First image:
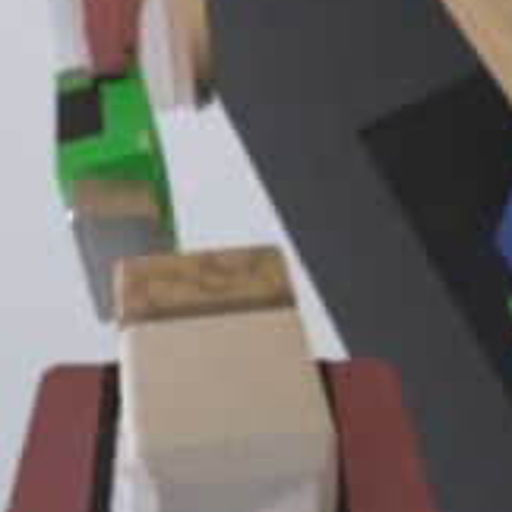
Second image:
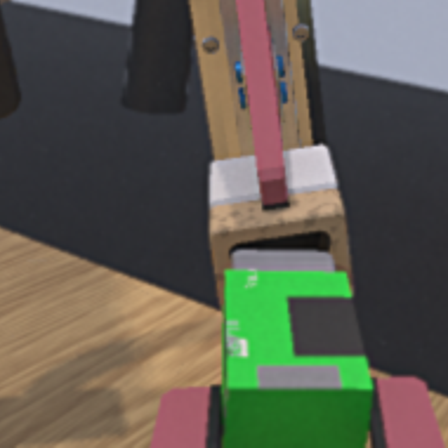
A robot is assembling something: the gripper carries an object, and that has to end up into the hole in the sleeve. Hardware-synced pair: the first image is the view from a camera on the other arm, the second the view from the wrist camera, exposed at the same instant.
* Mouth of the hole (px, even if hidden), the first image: [201, 344]
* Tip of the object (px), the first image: [124, 261]
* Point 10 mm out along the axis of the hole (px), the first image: [189, 274]
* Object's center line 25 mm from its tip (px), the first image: [112, 129]
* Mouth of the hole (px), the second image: [282, 266]
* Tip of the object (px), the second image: [280, 277]
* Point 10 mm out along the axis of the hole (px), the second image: [287, 307]
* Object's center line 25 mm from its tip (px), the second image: [295, 411]
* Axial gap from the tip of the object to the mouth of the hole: 12 mm
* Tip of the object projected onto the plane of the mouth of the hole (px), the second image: [274, 229]
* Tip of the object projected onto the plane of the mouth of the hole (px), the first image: [131, 347]

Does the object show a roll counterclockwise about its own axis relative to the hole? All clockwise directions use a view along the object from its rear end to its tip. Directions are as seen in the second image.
No

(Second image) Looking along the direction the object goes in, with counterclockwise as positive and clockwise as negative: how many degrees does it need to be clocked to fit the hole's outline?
11°

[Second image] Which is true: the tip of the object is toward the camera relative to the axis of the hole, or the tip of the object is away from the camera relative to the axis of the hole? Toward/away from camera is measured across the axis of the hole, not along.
Toward
